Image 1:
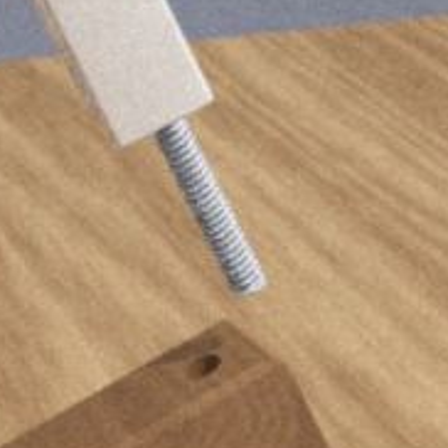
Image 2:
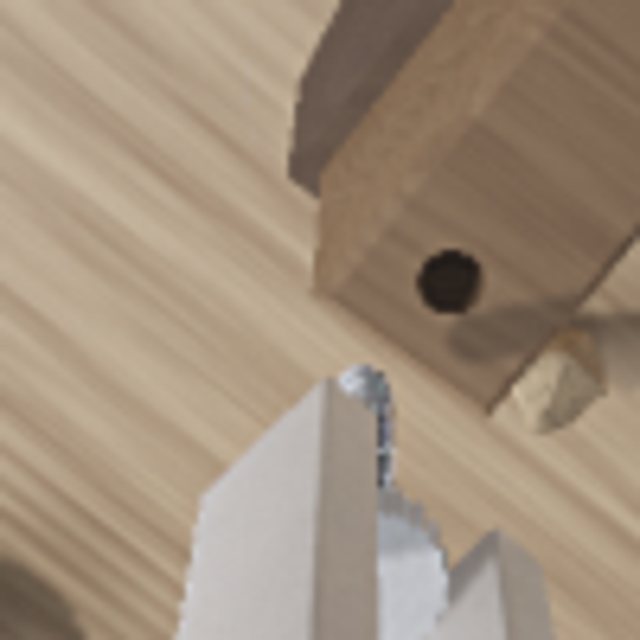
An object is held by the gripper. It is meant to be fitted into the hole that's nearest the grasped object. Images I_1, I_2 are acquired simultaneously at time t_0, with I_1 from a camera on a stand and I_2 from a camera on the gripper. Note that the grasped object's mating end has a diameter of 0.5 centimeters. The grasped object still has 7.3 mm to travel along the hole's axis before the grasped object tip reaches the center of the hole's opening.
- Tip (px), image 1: (249, 287)
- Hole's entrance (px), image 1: (200, 367)
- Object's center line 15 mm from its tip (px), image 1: (202, 193)
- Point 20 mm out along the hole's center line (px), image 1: (136, 244)
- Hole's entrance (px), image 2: (451, 282)
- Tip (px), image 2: (363, 390)
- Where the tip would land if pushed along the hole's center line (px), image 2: (363, 359)
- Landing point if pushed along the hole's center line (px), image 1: (272, 332)
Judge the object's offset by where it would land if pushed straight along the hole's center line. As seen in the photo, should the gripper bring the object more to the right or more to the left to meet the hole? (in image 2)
It should bring it more to the right.
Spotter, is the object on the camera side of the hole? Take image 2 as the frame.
No
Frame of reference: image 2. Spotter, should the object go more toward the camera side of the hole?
Yes
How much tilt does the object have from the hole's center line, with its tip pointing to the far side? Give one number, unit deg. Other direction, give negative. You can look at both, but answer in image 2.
0
